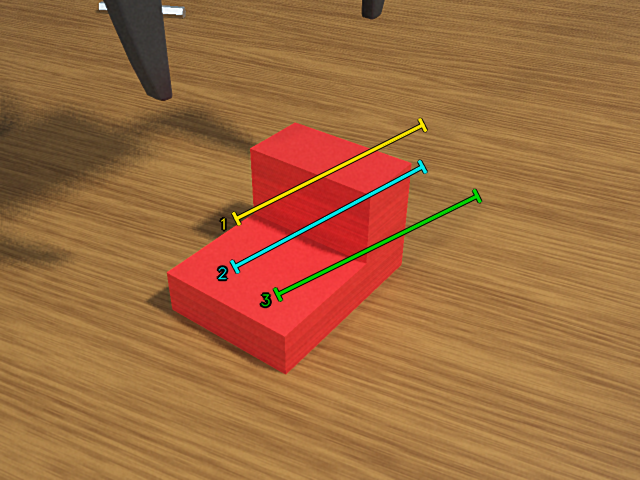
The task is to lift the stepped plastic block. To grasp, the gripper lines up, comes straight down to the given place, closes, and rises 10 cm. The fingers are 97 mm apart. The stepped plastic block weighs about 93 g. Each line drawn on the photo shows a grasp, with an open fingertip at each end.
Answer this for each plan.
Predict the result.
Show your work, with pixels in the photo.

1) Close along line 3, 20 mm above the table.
Open fingertips: (277, 294) and (477, 196)
Way in: clear.
The fingers overlap it by 25 mm from their tips.
They meet a corner or a slope.
That's too steep for friction to hold.
Answer: It slips out as the fingers close.
